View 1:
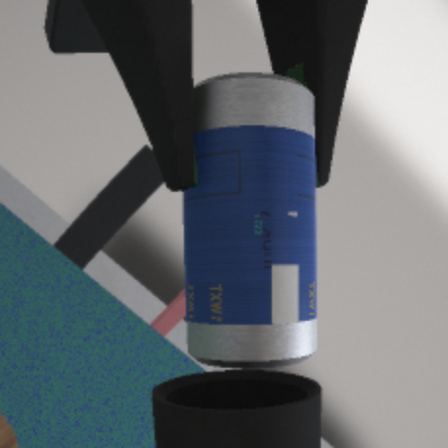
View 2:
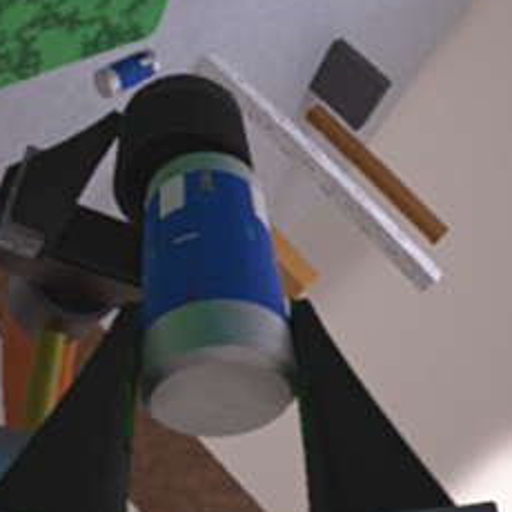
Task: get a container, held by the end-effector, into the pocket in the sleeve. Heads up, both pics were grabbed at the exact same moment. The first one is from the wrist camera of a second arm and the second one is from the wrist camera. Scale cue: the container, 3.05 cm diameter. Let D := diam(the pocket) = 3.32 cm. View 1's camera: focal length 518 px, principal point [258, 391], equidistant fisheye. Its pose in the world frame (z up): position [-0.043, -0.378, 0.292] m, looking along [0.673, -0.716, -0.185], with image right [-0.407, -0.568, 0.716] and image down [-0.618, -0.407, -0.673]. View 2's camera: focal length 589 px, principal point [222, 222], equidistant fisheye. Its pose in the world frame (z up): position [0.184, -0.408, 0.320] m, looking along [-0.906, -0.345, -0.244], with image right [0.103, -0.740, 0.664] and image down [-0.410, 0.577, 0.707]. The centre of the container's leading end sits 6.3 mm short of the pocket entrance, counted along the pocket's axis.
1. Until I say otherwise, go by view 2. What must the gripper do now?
Move the container 5 mm left and 2 mm farther from the camera. Then push it straight in.
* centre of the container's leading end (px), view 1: [252, 357]
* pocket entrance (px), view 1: [236, 387]
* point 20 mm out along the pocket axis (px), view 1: [234, 301]
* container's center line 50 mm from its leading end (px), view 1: [248, 146]
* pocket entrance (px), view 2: [183, 188]
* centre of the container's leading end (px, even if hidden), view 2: [204, 196]
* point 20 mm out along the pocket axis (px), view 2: [185, 235]
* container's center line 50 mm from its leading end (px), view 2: [216, 346]
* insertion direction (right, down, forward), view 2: [-0.07, -0.64, 0.76]
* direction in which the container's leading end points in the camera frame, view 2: [-0.07, -0.64, 0.76]
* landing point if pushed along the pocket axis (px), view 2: [203, 182]
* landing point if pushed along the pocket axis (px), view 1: [252, 382]
